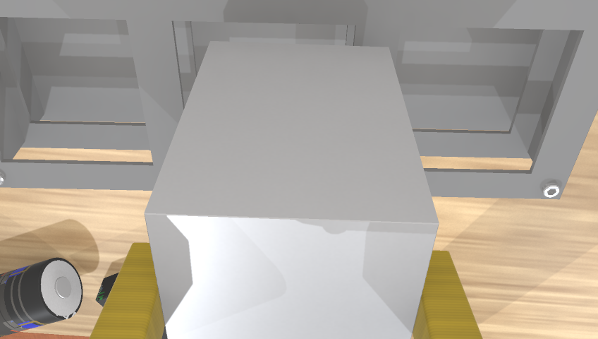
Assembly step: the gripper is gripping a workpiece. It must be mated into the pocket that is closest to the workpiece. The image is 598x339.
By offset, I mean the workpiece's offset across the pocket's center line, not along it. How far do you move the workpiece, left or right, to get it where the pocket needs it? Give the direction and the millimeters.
10.6 mm left

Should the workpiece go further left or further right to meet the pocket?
left

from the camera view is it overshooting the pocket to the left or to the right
to the right

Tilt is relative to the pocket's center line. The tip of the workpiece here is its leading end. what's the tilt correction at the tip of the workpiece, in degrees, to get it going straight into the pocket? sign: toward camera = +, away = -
+2°

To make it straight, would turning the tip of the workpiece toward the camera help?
Yes

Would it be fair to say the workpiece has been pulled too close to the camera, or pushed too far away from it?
pushed

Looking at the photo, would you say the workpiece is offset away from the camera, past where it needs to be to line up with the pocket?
Yes

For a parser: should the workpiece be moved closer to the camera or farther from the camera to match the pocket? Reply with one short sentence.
It should be moved closer to the camera.
